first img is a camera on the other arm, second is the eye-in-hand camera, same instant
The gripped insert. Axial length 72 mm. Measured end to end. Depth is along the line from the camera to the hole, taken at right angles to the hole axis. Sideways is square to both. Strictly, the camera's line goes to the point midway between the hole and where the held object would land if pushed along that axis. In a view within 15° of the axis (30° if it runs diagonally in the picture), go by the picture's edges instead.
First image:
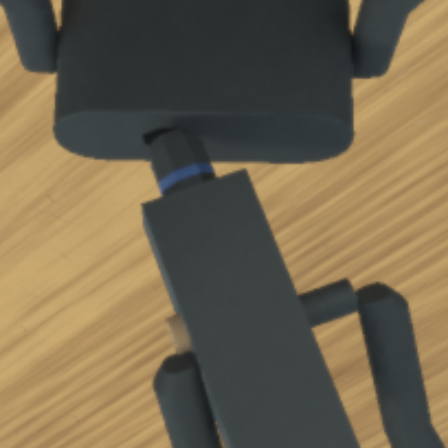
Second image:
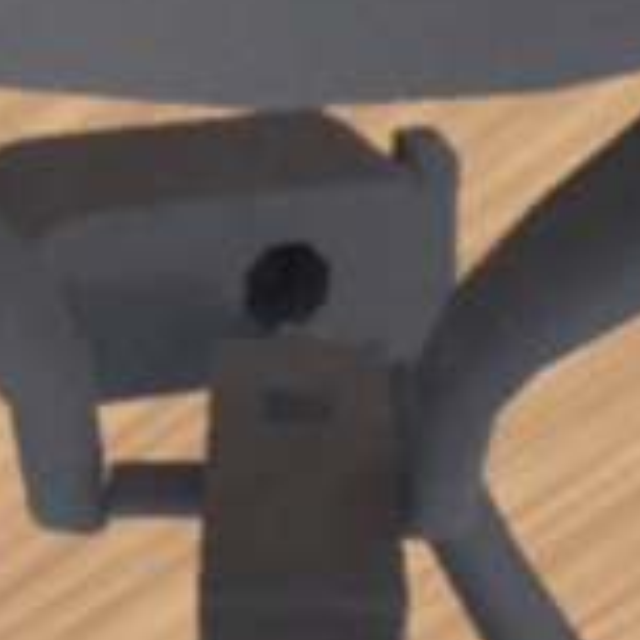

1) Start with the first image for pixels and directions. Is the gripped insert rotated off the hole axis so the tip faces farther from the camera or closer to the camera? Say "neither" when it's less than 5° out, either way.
neither
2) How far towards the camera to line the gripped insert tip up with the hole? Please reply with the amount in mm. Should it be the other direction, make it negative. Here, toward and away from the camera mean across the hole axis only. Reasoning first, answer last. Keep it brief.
The first image: tip at (170, 138), hole at (172, 139)
The second image: tip at (295, 354), hole at (286, 286)
Let g be the gap along the axis, d the offset away from the first image's camera, and s the offset to the right in the first image
s ≈ -0.2 mm
In the first image it looks -0.1 mm out along the axis: 0.92 g + 0.38 d = -0.1
In the second image it looks 3.6 mm out along the axis: 0.51 g - 0.61 d - 0.61 s = 3.6
Solving: g = 1.7 mm, d = -4.3 mm
So: -4.3
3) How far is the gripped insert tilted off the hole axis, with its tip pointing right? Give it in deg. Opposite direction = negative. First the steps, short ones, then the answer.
Tip at (170, 138)
30 mm back along its center line: (275, 407)
If it were straight, that would be at (162, 424)
The difference has a component of 112.6 px right
At about 10.33 px/mm, that's 112.6 / 10.33 = 10.9 mm
Its back end leans asin(10.9 / 30) = 21° that way, so its tip points left
So: -21
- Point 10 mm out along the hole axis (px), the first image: (169, 226)
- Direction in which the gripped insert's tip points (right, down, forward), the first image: [-0.34, -0.87, 0.36]
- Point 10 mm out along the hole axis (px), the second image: (343, 341)
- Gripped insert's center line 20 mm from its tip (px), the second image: (297, 477)
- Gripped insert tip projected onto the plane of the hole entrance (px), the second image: (286, 345)
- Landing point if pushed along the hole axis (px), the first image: (170, 123)
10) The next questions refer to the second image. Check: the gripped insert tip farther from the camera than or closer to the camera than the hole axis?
Farther
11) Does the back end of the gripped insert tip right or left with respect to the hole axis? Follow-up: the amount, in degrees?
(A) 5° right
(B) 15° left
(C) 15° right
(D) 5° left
B
